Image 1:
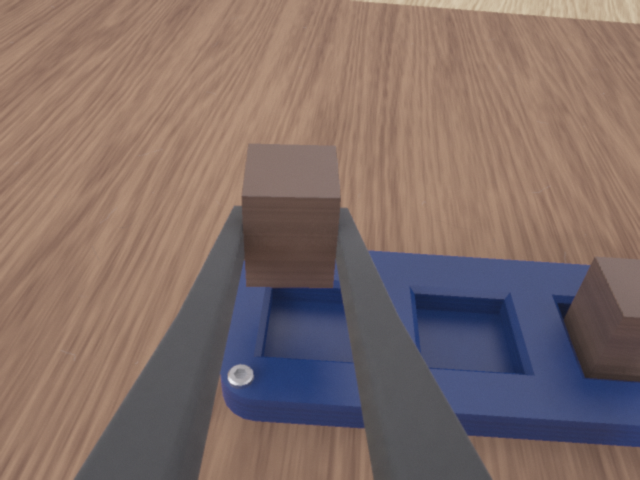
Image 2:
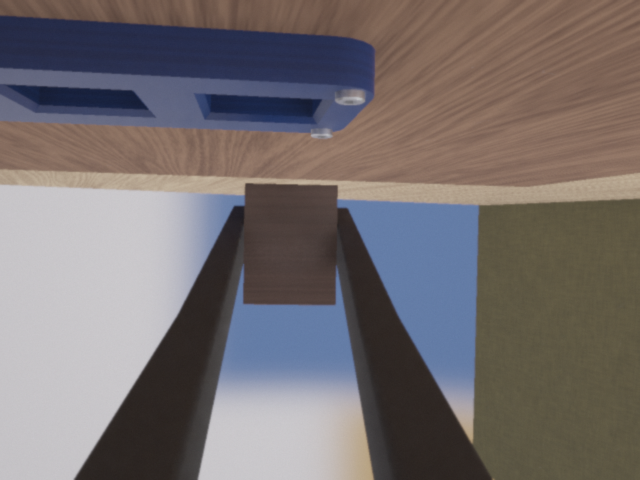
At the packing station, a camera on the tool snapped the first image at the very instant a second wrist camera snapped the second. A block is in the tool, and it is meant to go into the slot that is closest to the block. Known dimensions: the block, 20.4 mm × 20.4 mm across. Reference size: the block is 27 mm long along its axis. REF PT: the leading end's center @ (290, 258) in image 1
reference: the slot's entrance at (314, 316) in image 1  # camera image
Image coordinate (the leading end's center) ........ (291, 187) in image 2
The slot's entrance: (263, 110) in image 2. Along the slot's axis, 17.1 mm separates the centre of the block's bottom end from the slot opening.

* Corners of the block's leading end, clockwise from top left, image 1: (251, 231), (329, 232), (333, 288), (246, 287)
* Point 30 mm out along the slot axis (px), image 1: (320, 229)
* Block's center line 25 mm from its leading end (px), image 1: (291, 175)
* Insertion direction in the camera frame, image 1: [-0.05, 0.76, 0.65]
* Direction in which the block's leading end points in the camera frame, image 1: [-0.05, 0.76, 0.65]
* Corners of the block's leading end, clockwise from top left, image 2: (244, 182), (337, 185), (331, 191), (251, 189)
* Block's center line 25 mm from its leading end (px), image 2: (289, 292)
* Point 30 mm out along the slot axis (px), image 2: (261, 241)
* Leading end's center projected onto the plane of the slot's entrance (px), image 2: (292, 115)
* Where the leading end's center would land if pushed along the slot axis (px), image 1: (289, 305)
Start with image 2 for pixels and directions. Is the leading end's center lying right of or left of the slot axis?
Right
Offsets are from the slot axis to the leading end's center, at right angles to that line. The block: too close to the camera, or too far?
Too far
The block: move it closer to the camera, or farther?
Closer
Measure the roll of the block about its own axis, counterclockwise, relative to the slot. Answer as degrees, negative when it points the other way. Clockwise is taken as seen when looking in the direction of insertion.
+4.3
